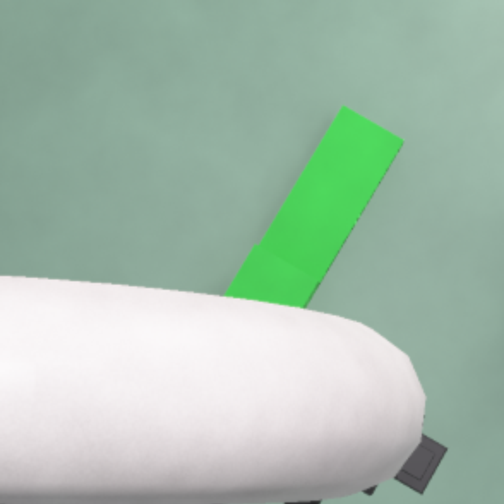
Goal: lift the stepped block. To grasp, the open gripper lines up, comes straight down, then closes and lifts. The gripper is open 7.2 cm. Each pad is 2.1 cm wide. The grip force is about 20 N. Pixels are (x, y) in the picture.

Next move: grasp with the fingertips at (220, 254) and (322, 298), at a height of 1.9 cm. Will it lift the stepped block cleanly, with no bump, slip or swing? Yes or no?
Yes
